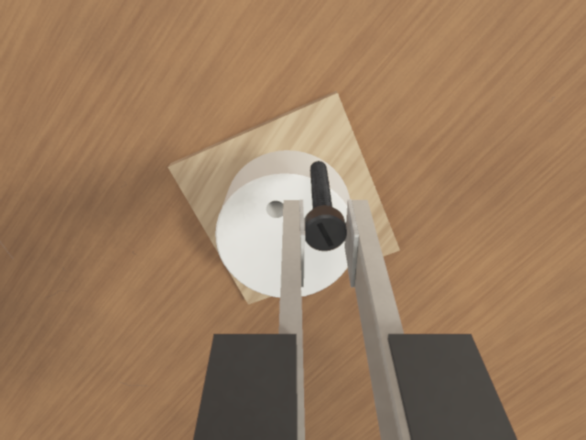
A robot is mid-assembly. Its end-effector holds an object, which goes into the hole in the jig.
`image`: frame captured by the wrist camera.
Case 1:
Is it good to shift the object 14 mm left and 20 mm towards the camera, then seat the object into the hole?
No. That move goes the wrong way. Swing the object's tail end 5 degrees towards the camera, pivoting on its leading end. Shift the object 14 mm left and 20 mm away from the camera. Then guide it straight in.
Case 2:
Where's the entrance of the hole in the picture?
[275, 209]
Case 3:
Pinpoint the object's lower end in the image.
[318, 168]
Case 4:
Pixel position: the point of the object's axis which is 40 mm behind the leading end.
[325, 233]
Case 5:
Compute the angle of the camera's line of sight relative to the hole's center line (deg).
25 degrees
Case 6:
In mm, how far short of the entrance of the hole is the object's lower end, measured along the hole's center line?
10 mm
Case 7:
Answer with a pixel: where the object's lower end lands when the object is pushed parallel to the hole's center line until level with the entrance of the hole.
[317, 158]
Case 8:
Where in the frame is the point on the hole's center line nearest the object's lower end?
[274, 221]
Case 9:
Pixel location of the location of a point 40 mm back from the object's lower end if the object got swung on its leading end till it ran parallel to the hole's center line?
[322, 222]
